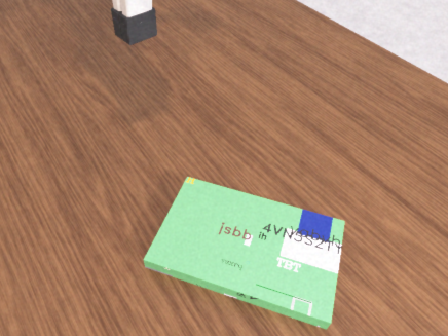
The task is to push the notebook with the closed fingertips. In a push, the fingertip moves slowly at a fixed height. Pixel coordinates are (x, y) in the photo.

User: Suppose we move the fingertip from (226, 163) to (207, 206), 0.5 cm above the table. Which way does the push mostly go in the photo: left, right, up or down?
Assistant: down

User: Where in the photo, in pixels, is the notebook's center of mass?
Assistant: (248, 243)

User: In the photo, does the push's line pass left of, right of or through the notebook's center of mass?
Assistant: Left of it

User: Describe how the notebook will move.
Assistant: It slides, and turns counterclockwise by about 15° (seen from above).
